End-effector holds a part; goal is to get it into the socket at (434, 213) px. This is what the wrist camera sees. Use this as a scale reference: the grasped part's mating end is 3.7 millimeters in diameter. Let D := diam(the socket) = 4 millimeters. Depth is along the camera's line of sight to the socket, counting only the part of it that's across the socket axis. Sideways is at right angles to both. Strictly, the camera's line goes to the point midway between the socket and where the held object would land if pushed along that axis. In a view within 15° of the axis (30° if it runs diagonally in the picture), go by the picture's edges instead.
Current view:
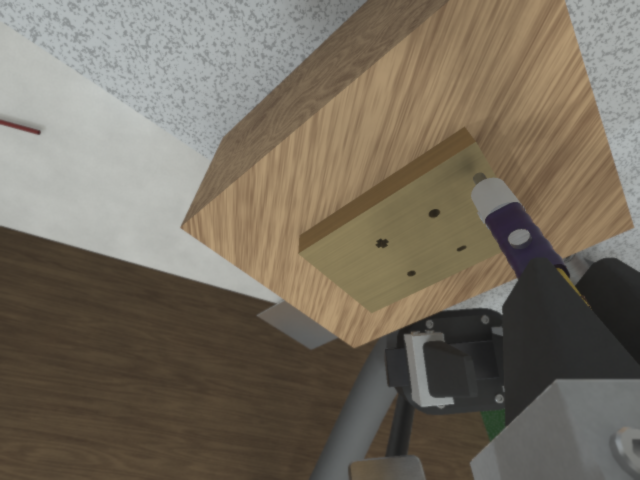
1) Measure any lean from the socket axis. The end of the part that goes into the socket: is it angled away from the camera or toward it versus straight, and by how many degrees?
Away from the camera, 1.8°

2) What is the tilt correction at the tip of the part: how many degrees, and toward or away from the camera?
1.8° toward the camera

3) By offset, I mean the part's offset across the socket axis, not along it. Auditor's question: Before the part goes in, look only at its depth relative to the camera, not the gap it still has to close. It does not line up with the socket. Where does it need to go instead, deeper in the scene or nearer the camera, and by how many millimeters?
Deeper in the scene, 8.9 mm

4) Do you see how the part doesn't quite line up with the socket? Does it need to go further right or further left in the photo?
It needs to go further left.

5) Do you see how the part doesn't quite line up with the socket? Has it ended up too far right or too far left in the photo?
It's ended up too far right.

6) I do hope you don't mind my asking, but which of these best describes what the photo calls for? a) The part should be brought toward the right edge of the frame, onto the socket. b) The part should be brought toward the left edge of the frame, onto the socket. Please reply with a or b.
b
